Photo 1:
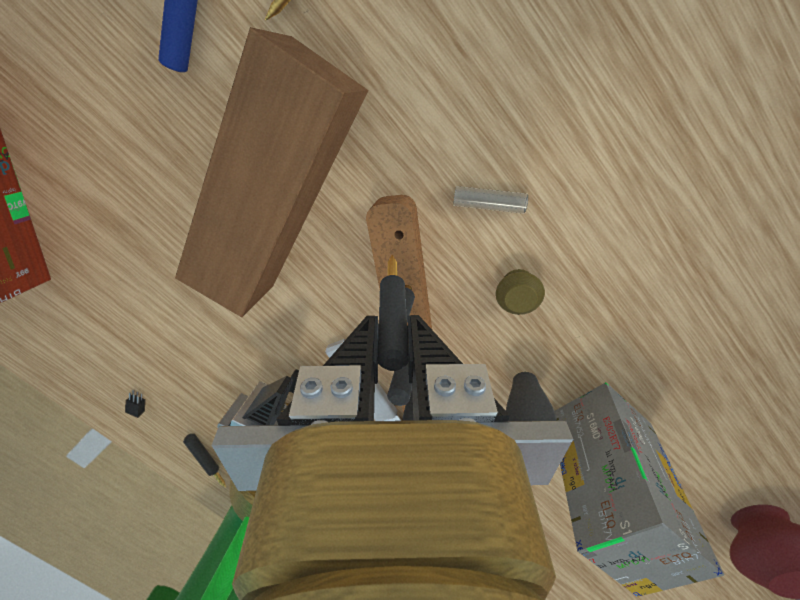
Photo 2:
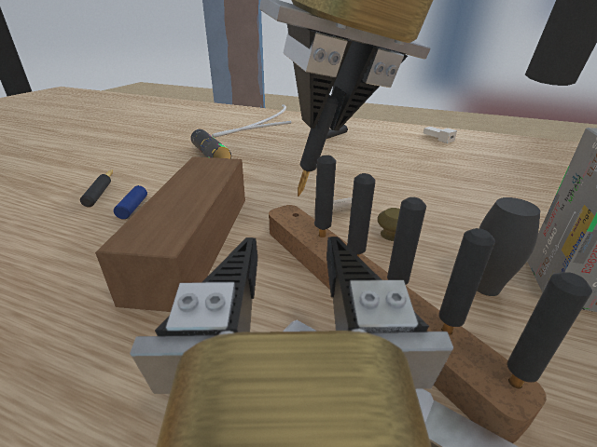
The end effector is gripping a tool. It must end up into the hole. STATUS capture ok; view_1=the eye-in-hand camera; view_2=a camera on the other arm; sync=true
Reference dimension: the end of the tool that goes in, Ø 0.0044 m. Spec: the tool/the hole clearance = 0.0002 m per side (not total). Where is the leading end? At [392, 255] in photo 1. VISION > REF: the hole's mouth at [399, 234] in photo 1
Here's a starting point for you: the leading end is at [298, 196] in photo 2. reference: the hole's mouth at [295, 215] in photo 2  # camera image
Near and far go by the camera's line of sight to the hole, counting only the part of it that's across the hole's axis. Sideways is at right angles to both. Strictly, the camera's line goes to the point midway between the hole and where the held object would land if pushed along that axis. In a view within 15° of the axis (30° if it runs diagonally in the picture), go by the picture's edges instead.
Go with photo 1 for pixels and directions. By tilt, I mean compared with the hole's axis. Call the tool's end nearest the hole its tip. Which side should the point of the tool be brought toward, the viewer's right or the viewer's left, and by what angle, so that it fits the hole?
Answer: The viewer's right, 15°

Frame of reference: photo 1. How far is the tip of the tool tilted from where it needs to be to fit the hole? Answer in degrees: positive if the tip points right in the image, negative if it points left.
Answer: -15°

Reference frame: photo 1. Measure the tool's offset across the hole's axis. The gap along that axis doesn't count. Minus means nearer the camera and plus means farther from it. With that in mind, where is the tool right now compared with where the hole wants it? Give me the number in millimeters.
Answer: +4 mm

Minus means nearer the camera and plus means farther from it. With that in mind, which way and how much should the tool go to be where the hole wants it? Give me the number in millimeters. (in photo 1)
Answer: -4 mm

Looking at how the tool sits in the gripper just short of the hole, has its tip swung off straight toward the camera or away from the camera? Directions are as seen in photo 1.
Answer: Its tip has swung 4° toward the camera.

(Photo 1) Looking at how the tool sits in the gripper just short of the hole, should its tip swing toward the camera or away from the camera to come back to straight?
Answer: Its tip should swing 4° away from the camera.
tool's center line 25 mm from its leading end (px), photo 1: [392, 288]
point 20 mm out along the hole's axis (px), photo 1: [390, 250]
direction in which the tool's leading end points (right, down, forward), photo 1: [-0.02, -0.64, 0.77]
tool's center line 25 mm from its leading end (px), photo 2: [308, 163]
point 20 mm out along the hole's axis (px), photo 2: [295, 189]
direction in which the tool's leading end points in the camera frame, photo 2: [-0.27, 0.78, 0.57]
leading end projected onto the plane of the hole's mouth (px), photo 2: [297, 217]
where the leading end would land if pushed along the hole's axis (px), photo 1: [398, 242]

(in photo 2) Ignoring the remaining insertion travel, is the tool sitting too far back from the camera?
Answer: No.
